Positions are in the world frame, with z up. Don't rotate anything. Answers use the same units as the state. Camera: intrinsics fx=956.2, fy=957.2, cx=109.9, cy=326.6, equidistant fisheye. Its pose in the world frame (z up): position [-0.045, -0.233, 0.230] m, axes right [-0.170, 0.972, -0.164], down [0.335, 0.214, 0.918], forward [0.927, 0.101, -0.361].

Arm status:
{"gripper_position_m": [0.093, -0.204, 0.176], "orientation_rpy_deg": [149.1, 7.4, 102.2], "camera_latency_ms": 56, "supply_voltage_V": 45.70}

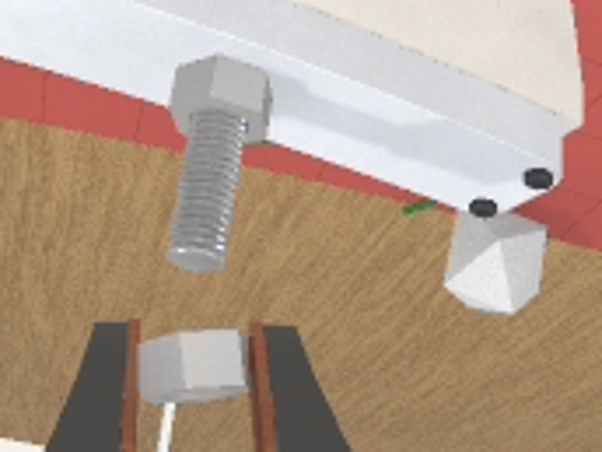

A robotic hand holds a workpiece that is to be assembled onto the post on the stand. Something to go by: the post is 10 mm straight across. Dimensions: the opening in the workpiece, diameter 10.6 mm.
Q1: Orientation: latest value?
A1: [149.1, 7.4, 102.2]

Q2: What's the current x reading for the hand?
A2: 0.093 m
